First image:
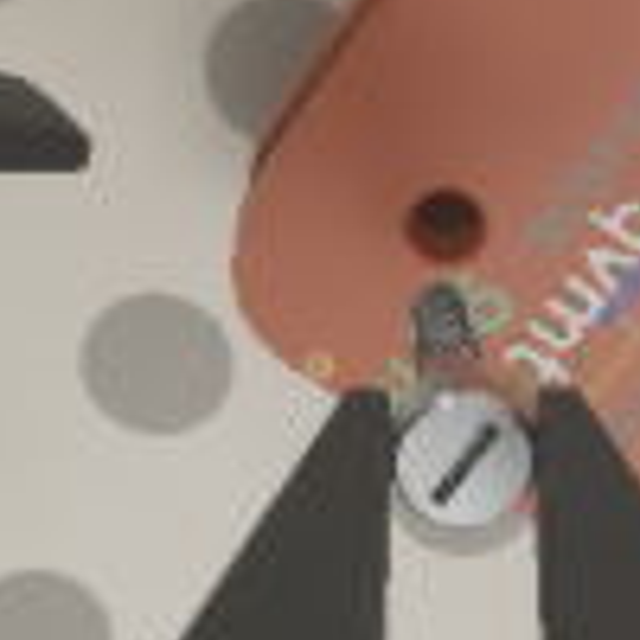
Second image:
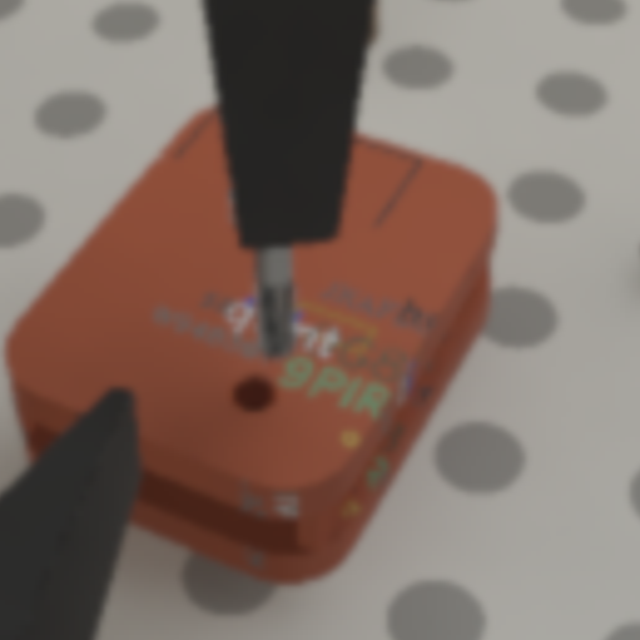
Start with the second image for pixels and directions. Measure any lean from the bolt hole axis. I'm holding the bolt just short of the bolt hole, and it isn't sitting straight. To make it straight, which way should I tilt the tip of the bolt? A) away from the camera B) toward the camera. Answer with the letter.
A
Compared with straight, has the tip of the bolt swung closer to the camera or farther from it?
closer
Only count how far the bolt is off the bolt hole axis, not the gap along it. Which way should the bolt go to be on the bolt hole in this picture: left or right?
left
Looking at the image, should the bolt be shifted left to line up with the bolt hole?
Yes
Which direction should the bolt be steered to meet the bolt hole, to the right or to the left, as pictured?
It should be steered to the left.
